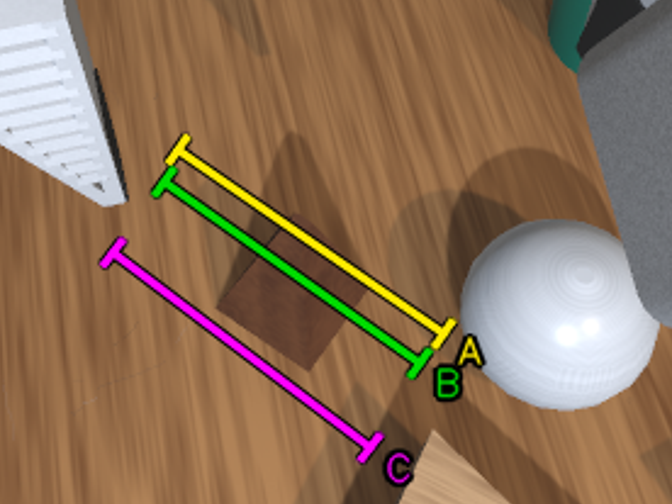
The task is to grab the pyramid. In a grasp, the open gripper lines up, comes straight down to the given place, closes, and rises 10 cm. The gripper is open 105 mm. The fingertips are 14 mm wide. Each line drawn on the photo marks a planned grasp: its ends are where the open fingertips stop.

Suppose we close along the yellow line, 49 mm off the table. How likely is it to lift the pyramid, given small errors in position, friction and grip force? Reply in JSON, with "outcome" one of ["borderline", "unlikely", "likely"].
{"outcome": "likely"}
